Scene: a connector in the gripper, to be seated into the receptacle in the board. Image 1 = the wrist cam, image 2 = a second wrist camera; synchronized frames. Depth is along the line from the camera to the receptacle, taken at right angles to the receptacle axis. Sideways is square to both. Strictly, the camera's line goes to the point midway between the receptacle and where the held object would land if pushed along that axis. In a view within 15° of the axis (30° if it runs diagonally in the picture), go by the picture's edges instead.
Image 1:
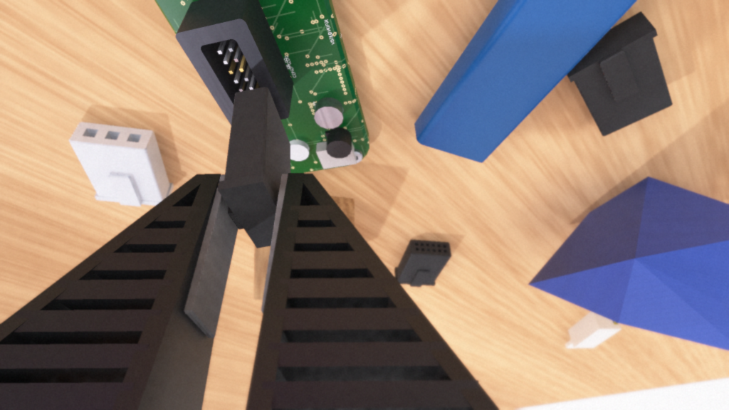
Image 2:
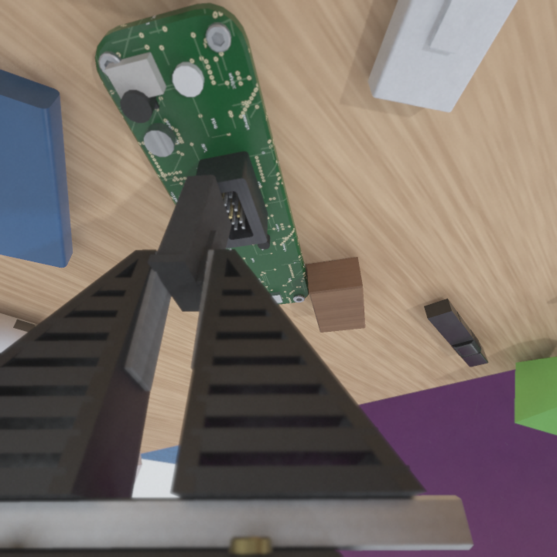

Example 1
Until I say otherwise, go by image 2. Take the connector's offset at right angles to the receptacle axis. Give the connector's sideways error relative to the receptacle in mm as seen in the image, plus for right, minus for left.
-7 mm
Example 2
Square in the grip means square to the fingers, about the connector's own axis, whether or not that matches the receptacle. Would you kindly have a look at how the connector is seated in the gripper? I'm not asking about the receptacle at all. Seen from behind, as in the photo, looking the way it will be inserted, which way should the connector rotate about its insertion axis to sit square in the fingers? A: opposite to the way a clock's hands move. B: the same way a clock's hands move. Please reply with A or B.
B
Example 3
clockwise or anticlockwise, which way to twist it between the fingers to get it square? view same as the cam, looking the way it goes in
clockwise
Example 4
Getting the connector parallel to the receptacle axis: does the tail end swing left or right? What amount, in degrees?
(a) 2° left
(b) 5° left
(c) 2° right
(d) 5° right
d
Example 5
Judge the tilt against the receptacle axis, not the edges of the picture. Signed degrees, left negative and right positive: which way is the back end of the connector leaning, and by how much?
-5°
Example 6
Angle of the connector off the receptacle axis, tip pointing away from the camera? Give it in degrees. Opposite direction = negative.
-2
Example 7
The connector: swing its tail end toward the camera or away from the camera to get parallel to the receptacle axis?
toward
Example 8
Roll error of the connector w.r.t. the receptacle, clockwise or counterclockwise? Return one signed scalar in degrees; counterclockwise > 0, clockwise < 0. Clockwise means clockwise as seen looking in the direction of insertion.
-4
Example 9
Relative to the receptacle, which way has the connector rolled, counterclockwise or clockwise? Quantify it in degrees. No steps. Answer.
clockwise, 4°
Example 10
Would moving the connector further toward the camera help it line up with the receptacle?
No
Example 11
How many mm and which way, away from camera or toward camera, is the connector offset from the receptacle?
7 mm toward the camera.
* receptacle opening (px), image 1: (237, 80)
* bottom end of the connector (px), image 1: (264, 120)
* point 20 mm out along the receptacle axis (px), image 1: (219, 144)
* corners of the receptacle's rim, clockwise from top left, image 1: (198, 46), (235, 38), (271, 109), (239, 115)
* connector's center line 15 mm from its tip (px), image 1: (262, 167)
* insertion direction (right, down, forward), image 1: [-0.01, -0.80, 0.60]
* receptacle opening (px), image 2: (232, 217)
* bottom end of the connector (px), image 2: (210, 202)
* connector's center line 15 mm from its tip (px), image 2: (197, 244)
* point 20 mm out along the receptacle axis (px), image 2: (226, 270)
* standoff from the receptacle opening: 3 mm
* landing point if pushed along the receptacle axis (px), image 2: (212, 193)
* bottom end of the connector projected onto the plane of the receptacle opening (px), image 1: (266, 111)
